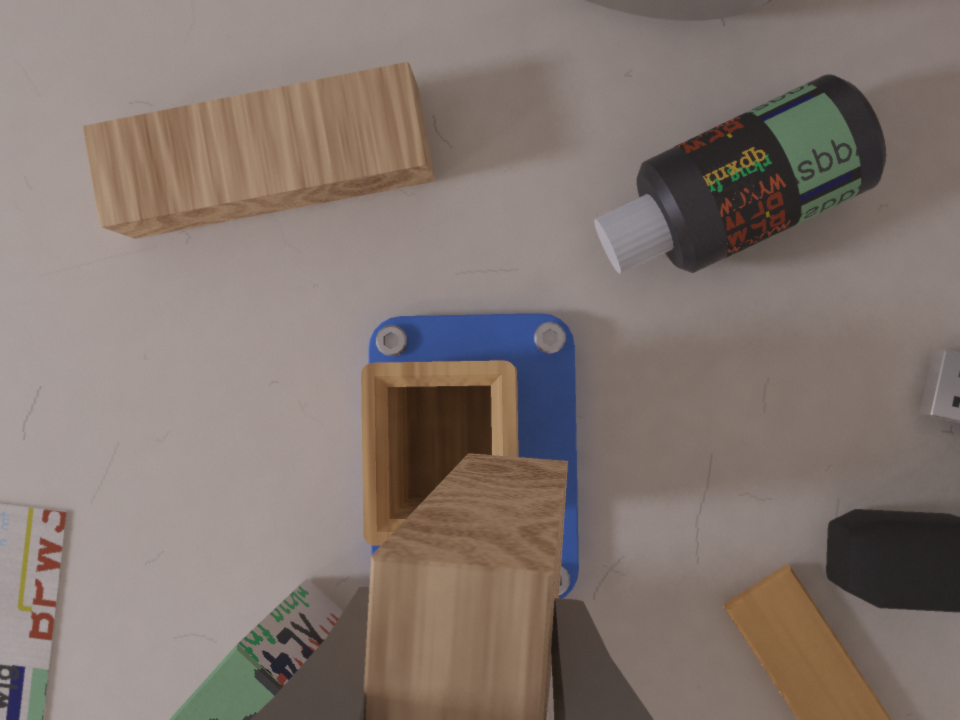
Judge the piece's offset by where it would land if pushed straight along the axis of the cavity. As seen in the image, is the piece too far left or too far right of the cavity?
Too far right
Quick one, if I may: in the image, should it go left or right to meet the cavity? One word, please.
left
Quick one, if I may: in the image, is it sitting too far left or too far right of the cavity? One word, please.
right
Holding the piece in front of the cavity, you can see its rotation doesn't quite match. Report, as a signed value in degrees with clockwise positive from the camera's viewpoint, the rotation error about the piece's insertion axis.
+5 degrees
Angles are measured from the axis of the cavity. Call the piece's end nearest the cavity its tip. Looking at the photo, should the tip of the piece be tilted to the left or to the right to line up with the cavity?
To the left.
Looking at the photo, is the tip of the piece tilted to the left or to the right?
To the right.
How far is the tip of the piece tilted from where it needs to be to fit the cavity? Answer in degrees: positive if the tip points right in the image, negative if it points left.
+4°
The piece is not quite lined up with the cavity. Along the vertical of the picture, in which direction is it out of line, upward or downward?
Downward
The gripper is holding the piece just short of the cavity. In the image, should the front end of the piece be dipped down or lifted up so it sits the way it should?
down
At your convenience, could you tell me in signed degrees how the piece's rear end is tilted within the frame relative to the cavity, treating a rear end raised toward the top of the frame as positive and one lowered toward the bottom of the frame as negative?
-3°
